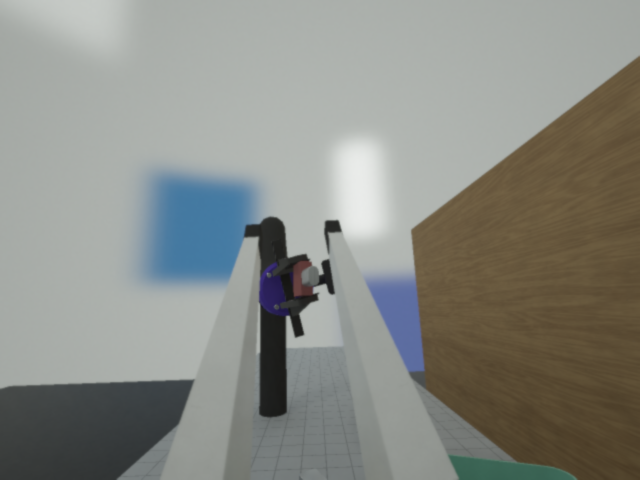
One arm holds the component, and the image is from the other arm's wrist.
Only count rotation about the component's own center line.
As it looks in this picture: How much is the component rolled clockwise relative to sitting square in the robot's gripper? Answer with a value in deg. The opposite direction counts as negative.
13.3
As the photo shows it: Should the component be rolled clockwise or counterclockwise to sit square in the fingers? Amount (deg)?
Counterclockwise, 13.3 deg
